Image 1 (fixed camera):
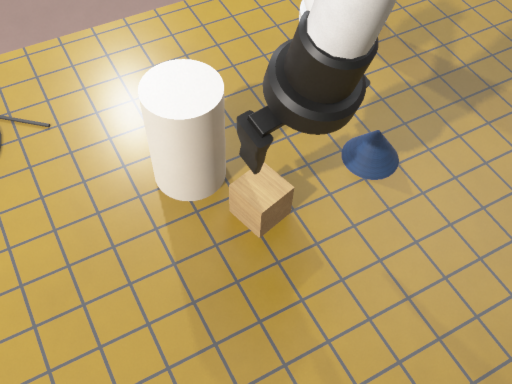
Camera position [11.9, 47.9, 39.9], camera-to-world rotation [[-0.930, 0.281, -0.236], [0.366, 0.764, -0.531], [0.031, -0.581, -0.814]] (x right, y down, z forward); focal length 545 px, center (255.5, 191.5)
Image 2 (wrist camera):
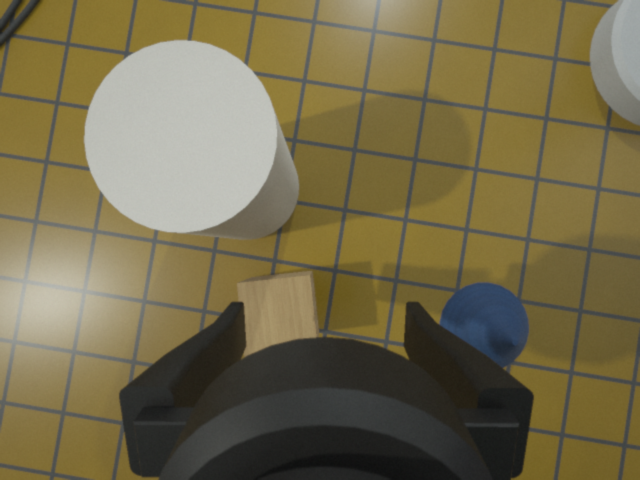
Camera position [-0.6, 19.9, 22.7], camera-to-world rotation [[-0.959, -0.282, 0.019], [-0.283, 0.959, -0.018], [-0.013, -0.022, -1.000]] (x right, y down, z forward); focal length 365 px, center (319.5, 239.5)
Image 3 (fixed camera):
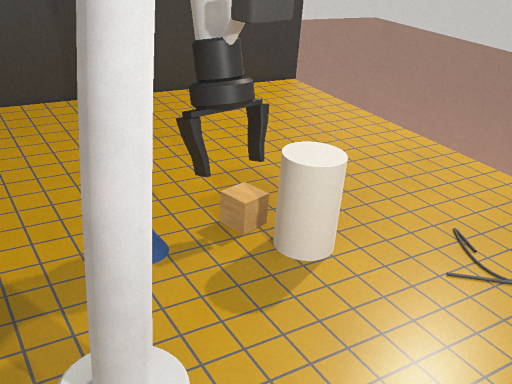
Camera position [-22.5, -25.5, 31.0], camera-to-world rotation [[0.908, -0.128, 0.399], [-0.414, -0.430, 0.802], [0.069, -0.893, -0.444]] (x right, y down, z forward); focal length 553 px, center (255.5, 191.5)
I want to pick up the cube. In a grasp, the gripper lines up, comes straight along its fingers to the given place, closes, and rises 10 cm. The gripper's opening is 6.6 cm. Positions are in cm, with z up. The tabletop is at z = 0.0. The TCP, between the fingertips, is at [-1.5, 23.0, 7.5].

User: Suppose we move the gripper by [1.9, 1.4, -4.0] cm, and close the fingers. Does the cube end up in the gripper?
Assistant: Yes

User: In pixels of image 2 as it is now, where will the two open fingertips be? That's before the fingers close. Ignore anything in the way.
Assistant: [220, 324] and [346, 324]

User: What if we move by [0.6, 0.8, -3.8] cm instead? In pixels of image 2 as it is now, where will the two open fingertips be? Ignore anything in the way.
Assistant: [245, 321] and [372, 321]

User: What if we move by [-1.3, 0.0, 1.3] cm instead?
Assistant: [271, 342] and [447, 343]

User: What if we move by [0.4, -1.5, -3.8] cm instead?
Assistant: [261, 279] and [388, 279]

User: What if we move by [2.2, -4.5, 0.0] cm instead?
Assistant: [226, 206] and [384, 206]

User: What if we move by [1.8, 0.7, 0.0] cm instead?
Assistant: [198, 327] and [357, 328]

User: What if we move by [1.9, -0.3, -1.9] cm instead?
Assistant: [217, 299] and [358, 299]

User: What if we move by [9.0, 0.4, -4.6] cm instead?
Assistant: [104, 266] and [224, 266]

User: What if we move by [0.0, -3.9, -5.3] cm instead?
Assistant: [285, 237] and [403, 237]
